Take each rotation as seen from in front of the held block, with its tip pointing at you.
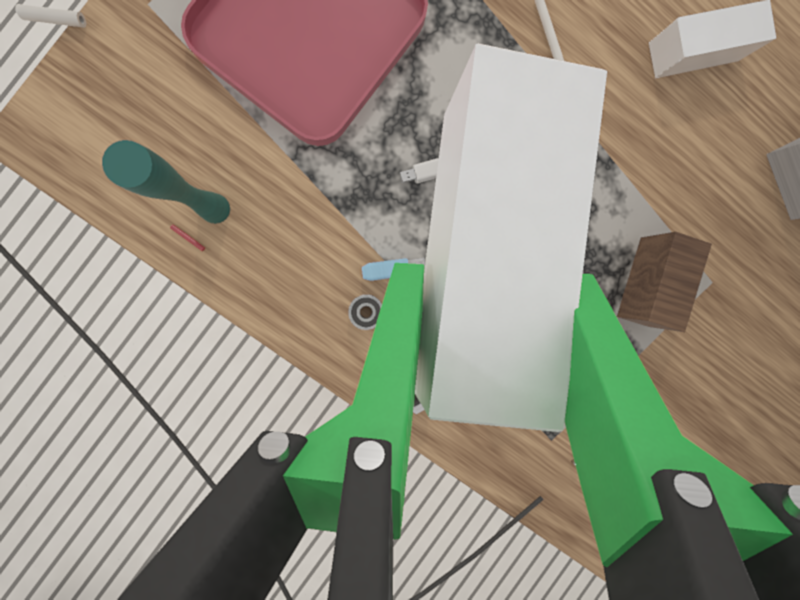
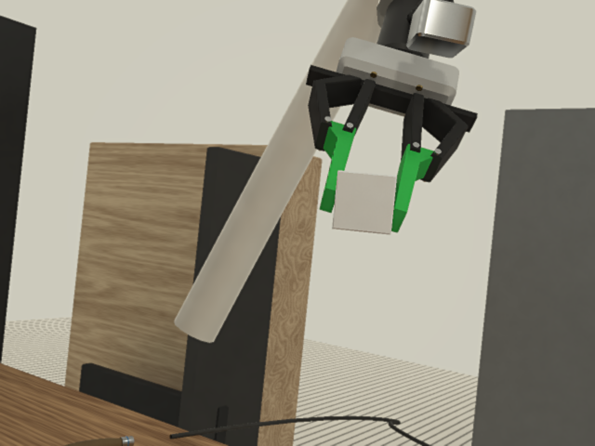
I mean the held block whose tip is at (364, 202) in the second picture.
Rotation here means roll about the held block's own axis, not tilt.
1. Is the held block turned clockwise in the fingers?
no
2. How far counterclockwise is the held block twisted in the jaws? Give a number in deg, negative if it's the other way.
11.0
